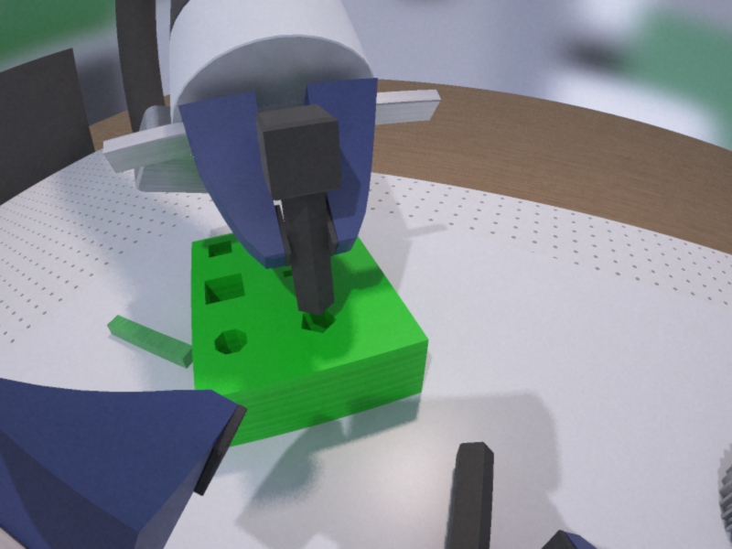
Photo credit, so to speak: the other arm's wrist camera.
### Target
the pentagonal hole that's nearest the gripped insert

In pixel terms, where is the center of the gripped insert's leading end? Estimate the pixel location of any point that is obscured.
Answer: (315, 304)
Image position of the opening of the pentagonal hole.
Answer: (317, 320)
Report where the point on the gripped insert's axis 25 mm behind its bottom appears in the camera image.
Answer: (307, 241)
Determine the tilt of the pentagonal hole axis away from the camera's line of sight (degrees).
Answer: 47
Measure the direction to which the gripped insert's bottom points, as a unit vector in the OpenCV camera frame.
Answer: [0.02, 0.80, 0.60]
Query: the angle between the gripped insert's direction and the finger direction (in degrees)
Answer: 51
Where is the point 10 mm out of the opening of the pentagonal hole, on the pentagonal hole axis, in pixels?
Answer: (314, 298)
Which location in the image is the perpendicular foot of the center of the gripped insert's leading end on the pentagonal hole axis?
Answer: (315, 304)
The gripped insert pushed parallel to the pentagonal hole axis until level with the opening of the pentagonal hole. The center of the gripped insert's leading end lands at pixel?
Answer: (317, 320)
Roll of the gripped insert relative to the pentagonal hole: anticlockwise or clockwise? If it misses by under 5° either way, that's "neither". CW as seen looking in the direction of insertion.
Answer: neither
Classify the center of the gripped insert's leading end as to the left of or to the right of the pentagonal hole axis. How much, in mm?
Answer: 0 mm
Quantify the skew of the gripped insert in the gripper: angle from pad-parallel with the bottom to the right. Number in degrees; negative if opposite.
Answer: 0
